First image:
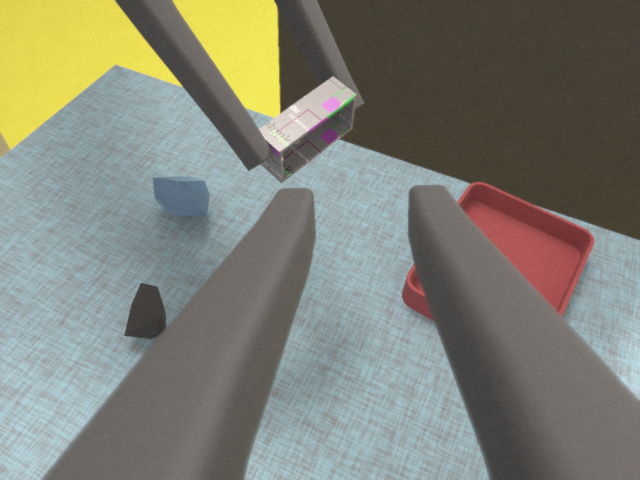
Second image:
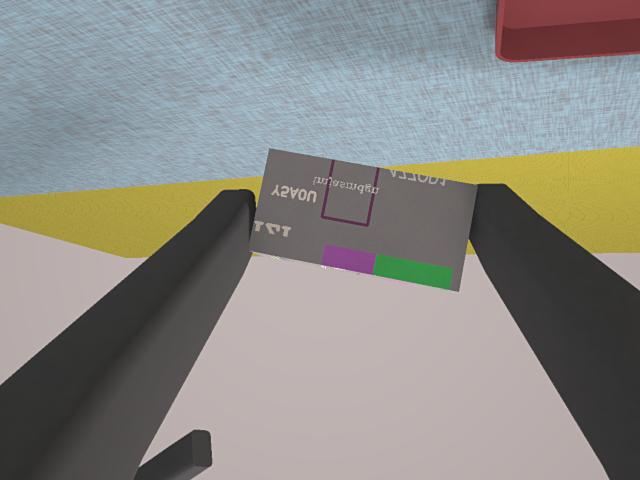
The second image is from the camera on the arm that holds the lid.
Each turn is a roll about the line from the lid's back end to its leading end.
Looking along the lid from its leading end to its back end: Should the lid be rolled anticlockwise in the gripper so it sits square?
no
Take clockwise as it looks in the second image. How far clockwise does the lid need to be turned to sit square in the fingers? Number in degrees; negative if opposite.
-12
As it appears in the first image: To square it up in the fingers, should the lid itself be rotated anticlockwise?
no
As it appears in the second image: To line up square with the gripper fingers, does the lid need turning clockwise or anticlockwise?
anticlockwise
